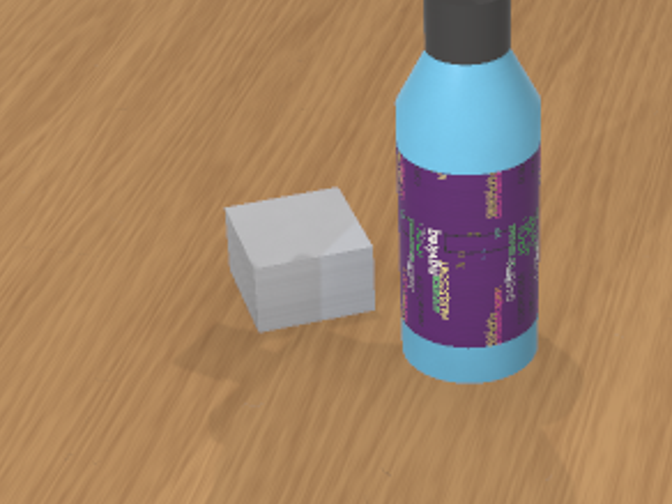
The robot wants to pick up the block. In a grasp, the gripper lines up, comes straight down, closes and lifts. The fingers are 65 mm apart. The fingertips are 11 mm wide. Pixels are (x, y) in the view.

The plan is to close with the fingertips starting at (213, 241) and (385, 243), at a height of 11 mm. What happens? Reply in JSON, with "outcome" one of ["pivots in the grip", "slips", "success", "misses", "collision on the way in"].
{"outcome": "success"}
